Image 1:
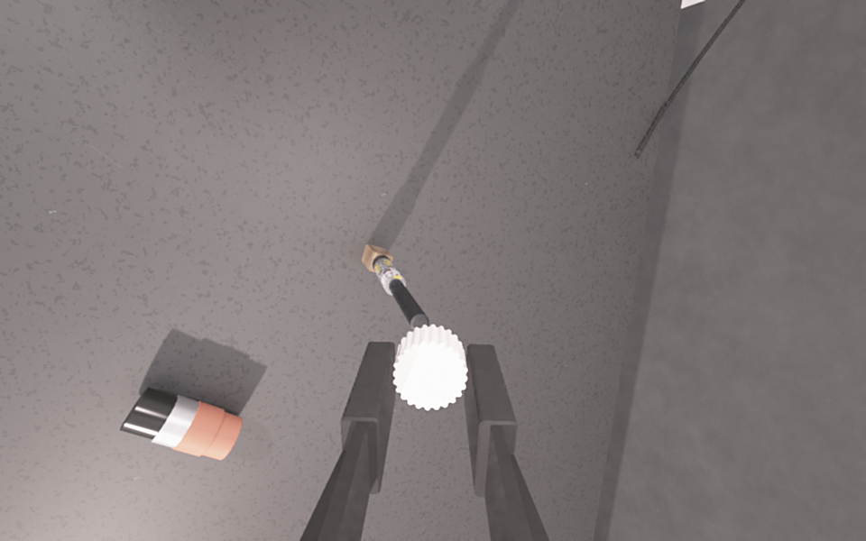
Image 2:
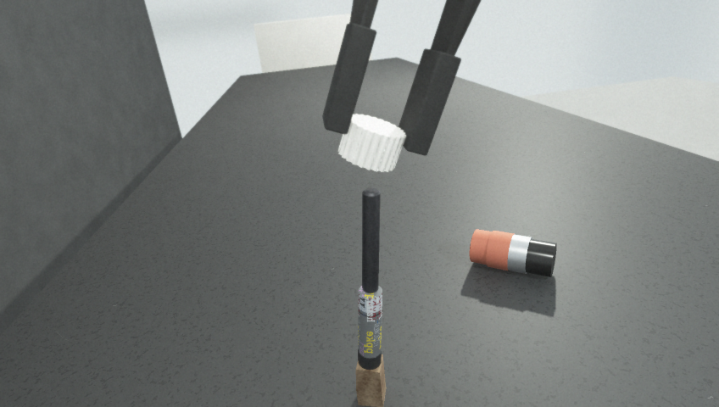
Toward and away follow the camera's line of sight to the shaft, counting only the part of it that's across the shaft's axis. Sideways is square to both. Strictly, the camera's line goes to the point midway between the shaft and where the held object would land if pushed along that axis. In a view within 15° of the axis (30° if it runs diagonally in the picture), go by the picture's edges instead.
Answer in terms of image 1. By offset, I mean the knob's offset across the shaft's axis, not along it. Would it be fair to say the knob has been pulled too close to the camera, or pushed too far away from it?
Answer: pushed

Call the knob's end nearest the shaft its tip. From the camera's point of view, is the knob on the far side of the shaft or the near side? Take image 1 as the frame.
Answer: The far side

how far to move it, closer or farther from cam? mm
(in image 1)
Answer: closer, 7 mm

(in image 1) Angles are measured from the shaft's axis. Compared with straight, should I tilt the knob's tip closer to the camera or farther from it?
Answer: Closer to the camera.

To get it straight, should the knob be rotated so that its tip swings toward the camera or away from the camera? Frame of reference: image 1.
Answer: Toward the camera

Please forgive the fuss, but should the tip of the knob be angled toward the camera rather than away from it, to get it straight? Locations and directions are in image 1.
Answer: Yes

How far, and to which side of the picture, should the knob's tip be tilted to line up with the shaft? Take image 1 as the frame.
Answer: 13° to the left

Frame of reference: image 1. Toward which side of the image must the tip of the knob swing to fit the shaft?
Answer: Left
